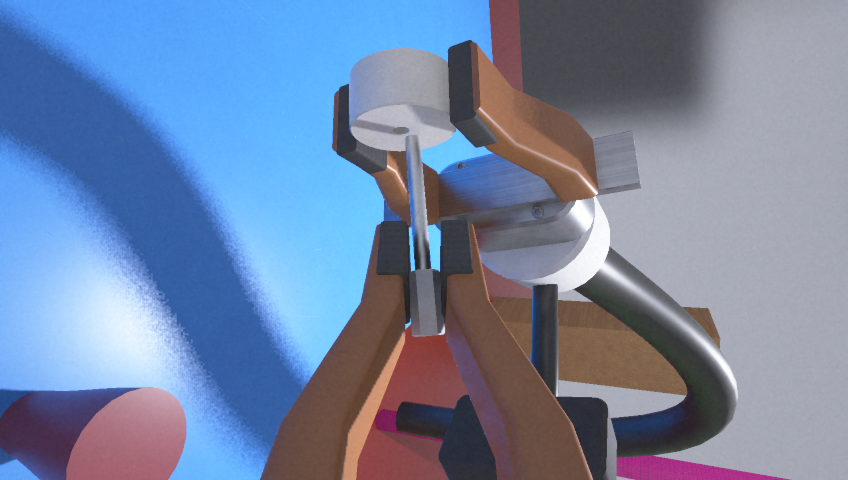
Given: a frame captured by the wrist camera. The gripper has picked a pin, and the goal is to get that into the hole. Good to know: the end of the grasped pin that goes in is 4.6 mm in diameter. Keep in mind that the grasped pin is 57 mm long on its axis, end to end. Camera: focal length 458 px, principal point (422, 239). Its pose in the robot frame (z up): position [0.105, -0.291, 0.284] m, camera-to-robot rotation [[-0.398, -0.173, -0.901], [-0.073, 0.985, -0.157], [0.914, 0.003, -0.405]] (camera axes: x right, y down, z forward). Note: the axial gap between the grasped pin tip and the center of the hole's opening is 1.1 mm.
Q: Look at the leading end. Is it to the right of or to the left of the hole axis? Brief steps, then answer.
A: Leading end at (412, 138), hole at (401, 130)
Gap along the axis ≈ 1.1 mm
Pushed straight in, it lands at (412, 134)
Its miss has a component of 10.7 px to the right
Scale that way ≈ 3.42 px/mm
Offset = 10.7 / 3.42 = 3.1 mm
Answer: Right
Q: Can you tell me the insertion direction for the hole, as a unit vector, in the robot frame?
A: [0.00, -0.99, -0.12]
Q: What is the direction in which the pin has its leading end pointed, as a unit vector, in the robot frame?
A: [0.04, -0.99, -0.15]
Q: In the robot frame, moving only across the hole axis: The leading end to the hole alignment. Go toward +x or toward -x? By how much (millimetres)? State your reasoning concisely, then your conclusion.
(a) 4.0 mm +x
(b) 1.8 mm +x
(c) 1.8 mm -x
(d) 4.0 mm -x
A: Move to the right ≈ -3.1 mm, along [-0.41, -0.11, 0.90]
Move further from the camera ≈ -3.0 mm, along [-0.91, 0.05, -0.41]
x: -3.1 × -0.41 + -3.0 × -0.91 = 4.0 mm
Answer: a
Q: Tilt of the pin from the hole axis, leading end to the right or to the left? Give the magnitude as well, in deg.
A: Left, 2°
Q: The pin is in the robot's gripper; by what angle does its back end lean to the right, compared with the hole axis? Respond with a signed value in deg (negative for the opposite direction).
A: 2
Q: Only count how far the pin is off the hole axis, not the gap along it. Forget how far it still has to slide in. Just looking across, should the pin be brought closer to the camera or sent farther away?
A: closer
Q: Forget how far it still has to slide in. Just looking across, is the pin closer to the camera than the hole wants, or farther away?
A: farther away
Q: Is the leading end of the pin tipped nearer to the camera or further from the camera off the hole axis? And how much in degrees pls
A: Nearer, 1°
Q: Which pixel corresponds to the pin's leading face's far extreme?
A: (412, 141)
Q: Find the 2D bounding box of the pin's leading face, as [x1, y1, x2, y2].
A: [404, 134, 419, 141]
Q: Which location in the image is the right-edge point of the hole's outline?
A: (409, 130)
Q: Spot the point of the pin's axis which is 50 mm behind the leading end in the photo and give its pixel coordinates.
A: (426, 308)
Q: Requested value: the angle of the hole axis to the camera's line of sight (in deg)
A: 65°
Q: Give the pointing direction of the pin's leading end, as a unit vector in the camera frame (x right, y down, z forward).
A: [-0.08, -0.98, 0.18]
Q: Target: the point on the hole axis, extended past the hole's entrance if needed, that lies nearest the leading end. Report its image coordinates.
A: (401, 133)
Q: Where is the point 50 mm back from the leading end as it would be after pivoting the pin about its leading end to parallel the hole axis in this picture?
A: (419, 308)
